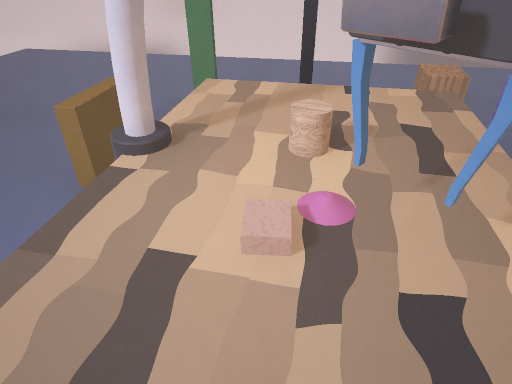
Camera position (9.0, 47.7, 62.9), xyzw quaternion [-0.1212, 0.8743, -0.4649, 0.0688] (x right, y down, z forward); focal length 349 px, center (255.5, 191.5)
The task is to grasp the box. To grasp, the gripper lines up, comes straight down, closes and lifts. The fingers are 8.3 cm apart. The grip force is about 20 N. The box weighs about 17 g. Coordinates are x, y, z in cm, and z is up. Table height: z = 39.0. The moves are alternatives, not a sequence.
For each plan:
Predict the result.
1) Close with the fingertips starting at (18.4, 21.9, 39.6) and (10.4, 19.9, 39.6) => It's held firmly, and lifts cleanly.
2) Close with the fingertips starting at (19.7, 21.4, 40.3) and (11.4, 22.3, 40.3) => It's held firmly, and lifts cleanly.
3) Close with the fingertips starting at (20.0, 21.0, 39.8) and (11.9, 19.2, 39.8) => It's held firmly, and lifts cleanly.
